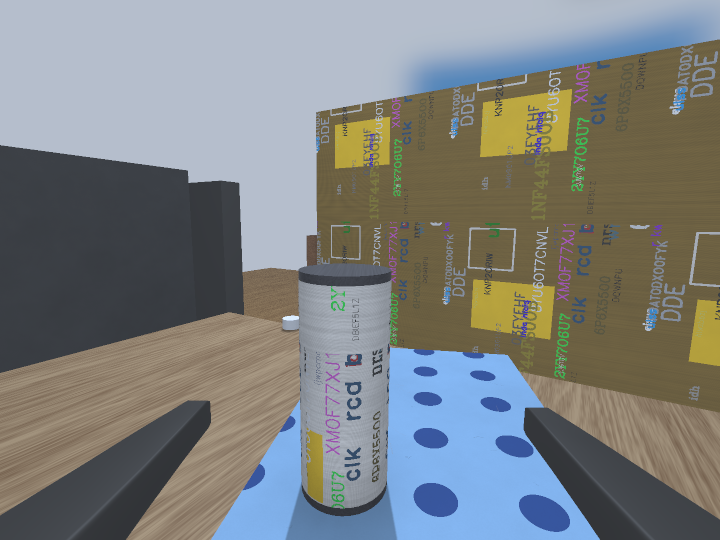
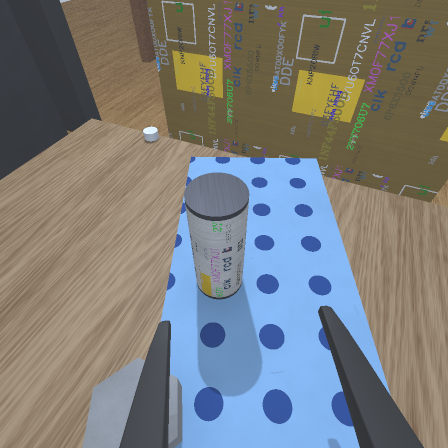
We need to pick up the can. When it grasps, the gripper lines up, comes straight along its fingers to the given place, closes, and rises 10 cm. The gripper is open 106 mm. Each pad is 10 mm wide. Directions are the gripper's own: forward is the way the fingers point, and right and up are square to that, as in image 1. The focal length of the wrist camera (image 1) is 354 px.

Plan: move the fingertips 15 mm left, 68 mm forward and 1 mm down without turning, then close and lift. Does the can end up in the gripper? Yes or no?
No

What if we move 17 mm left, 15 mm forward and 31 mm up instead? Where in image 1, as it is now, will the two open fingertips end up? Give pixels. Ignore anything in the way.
(177, 312) and (464, 316)

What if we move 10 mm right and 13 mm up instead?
(238, 376) and (557, 382)
